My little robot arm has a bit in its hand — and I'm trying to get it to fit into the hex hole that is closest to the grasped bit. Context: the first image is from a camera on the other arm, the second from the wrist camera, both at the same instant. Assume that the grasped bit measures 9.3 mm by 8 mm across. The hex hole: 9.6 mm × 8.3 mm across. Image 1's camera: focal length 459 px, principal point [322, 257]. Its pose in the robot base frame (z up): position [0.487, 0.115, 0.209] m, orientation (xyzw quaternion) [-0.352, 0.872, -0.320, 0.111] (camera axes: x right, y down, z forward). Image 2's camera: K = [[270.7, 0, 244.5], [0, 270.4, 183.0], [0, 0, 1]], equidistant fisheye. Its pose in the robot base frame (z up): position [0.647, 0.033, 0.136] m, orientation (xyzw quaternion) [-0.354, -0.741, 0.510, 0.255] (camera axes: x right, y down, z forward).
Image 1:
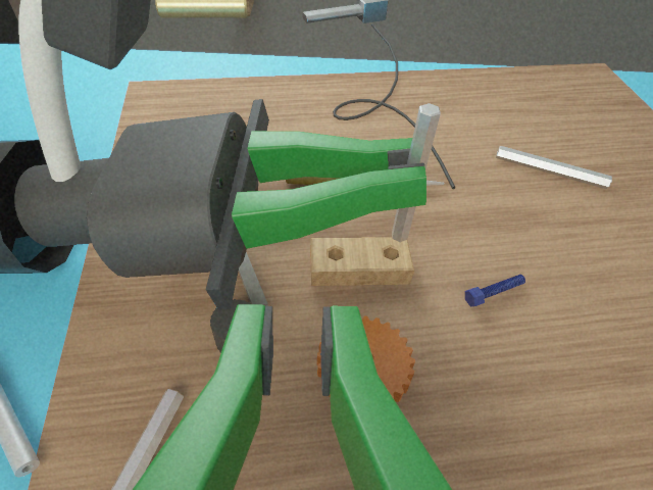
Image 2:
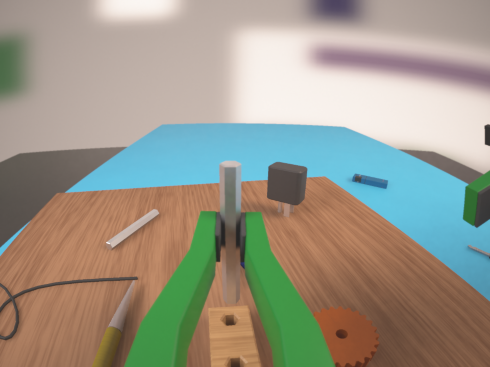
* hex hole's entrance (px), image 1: [391, 252]
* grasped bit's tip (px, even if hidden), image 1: [399, 236]
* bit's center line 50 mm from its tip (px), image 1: [417, 162]
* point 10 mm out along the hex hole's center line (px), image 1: [394, 240]
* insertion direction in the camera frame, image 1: [-0.03, 0.64, 0.77]
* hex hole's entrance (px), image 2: [230, 318]
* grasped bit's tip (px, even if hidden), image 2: [231, 299]
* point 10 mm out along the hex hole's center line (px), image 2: [229, 307]
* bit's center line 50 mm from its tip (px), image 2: [230, 220]
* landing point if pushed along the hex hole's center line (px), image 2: [231, 316]
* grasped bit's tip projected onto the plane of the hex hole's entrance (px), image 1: [395, 254]

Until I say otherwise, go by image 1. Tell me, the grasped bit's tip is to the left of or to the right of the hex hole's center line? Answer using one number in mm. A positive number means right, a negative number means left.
+2.1

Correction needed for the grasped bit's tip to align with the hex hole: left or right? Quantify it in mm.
left, 2.1 mm

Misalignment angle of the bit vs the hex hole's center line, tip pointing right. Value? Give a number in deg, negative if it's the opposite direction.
0

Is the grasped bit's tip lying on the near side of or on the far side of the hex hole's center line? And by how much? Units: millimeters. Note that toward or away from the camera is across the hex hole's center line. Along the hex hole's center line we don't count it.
near side, 0.5 mm

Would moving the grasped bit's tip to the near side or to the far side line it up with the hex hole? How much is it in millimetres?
far side, 0.5 mm
